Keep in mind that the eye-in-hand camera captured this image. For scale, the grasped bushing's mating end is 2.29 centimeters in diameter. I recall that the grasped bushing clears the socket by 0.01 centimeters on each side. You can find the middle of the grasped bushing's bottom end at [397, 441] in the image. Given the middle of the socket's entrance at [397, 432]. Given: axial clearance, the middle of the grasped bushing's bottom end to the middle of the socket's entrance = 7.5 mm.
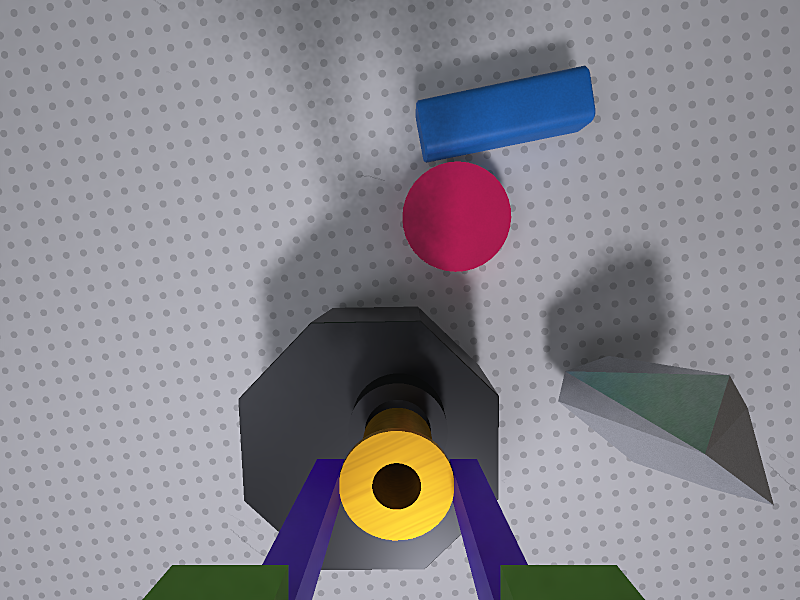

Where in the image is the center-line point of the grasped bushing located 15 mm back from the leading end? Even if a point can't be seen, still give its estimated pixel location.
[397, 462]

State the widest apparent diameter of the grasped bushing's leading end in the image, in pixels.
69

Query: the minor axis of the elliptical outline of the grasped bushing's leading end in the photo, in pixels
66

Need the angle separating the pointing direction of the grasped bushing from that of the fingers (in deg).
6

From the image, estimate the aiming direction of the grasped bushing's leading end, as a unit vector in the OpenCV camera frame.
[0.00, -0.11, 0.99]

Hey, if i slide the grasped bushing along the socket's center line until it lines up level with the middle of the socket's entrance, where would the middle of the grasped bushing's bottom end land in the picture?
[398, 432]

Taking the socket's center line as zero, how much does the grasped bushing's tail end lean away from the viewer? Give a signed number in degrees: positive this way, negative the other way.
1
